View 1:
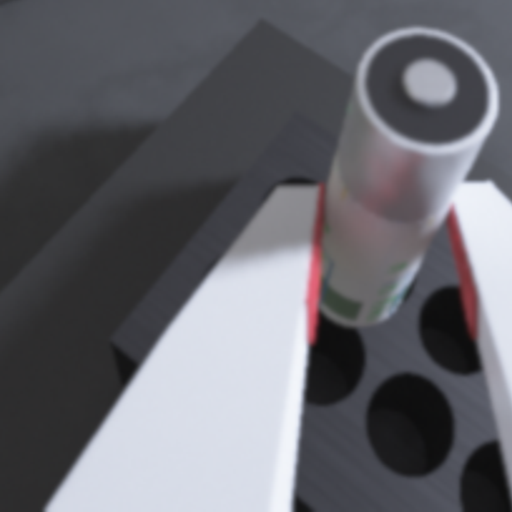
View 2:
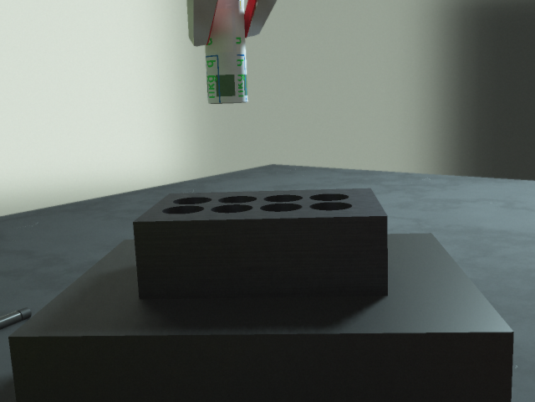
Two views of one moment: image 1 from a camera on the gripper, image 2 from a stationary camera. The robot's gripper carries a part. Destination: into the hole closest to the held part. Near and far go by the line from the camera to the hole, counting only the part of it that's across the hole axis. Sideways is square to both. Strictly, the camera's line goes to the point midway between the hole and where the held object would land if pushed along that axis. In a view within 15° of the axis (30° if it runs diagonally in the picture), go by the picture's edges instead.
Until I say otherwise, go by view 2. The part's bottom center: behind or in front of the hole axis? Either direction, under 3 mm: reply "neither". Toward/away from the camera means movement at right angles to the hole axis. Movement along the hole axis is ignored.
neither
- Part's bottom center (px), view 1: (356,274)

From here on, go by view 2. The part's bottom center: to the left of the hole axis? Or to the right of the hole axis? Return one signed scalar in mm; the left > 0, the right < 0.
-1
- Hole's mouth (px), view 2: (231,208)
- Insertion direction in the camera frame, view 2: [0.04, 0.98, 0.18]
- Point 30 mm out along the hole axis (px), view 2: (228,145)
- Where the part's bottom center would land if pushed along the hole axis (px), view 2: (233,208)
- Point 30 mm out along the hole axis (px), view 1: (338,311)
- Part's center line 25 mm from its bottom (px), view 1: (377,217)

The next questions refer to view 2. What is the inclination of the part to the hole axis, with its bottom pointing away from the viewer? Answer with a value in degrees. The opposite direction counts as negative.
0
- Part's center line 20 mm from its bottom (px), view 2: (225,58)
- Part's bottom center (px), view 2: (227,103)
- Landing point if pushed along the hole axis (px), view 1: (326,354)
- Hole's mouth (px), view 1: (322,355)

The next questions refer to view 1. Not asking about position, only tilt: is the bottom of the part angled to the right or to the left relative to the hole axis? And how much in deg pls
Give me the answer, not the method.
0°
